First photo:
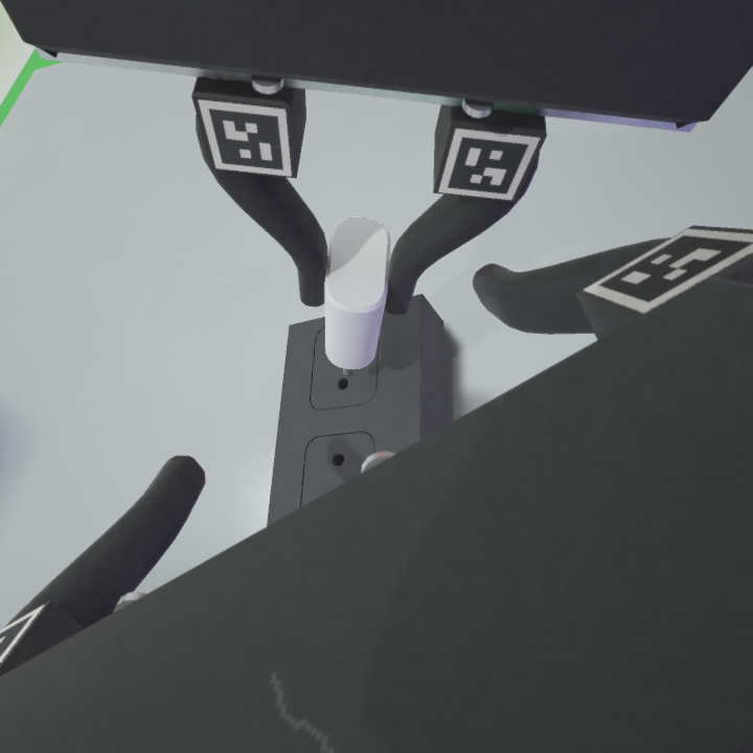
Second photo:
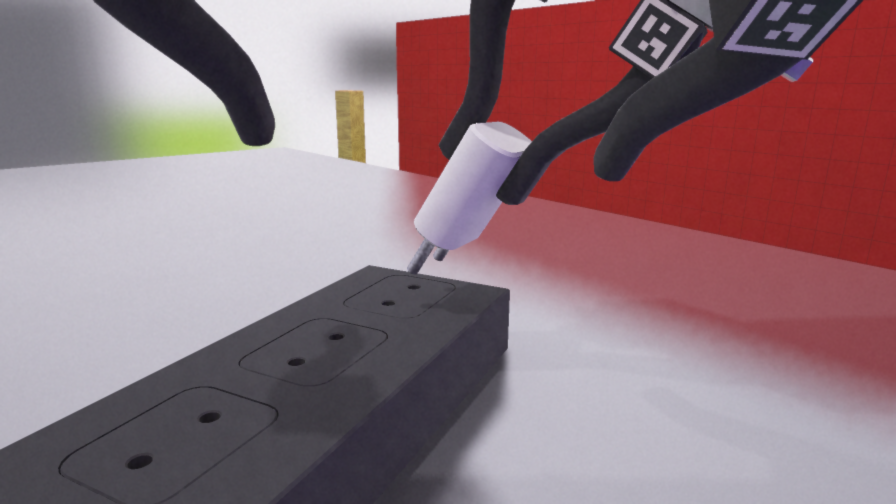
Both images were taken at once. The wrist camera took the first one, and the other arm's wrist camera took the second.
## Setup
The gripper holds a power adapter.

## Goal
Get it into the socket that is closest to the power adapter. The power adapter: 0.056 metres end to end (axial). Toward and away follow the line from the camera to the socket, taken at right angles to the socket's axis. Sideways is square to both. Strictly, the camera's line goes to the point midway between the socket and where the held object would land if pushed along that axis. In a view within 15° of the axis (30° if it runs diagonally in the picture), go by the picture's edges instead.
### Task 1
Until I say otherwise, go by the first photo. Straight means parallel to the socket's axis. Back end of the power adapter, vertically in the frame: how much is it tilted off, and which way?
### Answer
21.3°, up
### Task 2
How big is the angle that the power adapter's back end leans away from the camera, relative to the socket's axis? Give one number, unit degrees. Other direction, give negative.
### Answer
-24.3
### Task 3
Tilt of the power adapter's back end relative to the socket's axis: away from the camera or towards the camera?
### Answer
Towards
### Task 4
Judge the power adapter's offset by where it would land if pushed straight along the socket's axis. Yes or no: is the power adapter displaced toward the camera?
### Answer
Yes
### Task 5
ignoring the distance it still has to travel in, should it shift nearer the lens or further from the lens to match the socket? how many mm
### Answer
further from the lens, 10 mm
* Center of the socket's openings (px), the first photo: (344,362)
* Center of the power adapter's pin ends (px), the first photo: (350,349)
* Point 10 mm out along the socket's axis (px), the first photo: (331,353)
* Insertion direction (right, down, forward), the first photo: [0.47, 0.34, 0.82]
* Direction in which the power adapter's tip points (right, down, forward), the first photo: [-0.07, 0.38, 0.92]
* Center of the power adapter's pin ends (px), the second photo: (424,264)
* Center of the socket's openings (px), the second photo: (401,294)
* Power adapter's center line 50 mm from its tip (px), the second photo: (496,151)
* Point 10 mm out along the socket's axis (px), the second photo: (401,269)
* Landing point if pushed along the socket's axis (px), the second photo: (425,301)
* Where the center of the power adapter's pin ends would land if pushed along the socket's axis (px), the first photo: (368,363)
